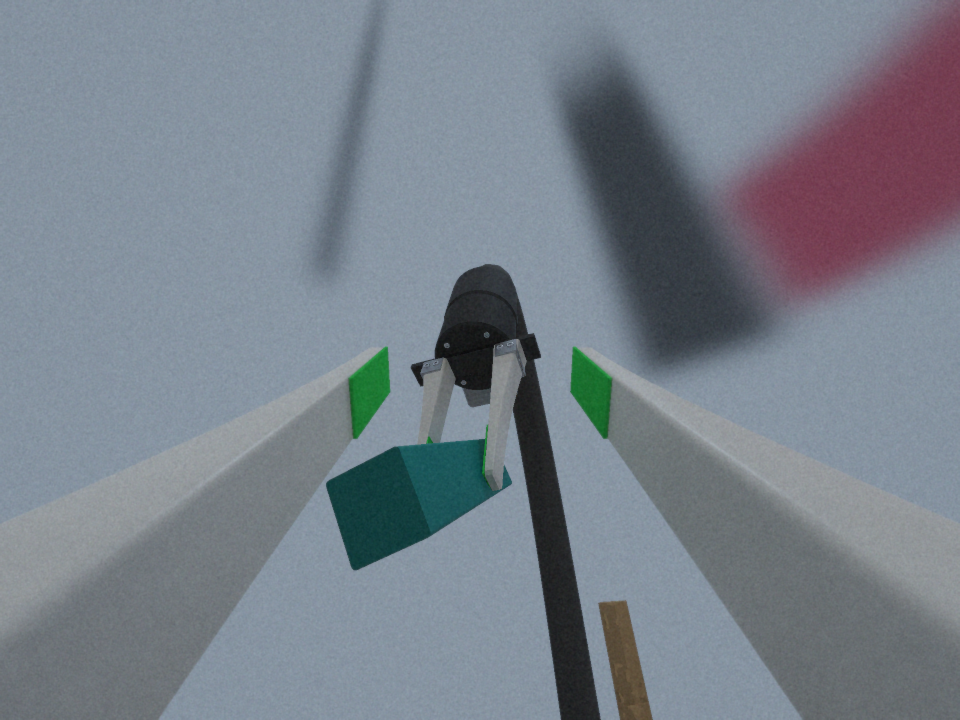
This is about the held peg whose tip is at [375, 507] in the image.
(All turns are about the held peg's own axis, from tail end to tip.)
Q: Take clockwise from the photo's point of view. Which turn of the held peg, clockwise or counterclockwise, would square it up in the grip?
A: Clockwise
